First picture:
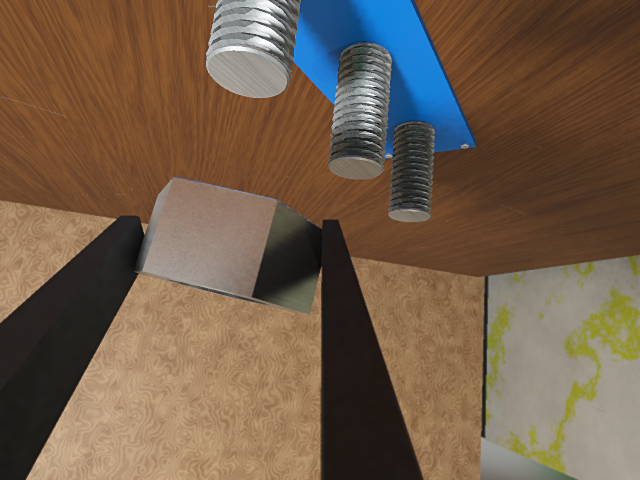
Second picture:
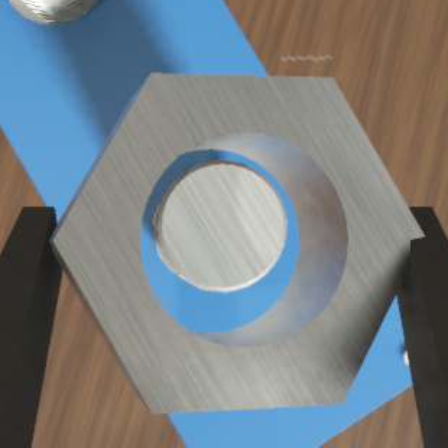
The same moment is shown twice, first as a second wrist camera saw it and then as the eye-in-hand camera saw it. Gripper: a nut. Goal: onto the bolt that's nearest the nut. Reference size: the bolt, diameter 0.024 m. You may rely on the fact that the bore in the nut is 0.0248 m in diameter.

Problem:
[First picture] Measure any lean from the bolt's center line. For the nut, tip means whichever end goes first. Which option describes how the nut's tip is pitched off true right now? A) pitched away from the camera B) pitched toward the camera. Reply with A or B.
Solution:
B
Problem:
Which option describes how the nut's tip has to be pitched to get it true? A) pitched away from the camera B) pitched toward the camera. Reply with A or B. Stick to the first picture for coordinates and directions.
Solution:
A
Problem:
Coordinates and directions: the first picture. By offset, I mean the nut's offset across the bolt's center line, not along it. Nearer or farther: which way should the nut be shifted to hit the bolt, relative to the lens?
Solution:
Farther
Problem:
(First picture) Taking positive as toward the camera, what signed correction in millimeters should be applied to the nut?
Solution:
-3.8 mm
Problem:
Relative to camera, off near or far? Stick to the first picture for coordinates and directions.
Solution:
Near
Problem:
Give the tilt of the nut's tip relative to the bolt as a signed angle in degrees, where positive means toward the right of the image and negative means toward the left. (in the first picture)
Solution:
+7°
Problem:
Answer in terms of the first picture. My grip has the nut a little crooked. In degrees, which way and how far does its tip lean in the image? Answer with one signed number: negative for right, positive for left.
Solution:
-7°
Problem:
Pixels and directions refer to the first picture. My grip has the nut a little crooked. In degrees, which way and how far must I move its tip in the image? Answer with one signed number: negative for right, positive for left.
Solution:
7°
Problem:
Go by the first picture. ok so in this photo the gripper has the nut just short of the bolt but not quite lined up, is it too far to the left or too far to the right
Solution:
too far to the right
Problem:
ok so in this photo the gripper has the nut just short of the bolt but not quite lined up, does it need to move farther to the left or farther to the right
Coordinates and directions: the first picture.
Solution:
farther to the left
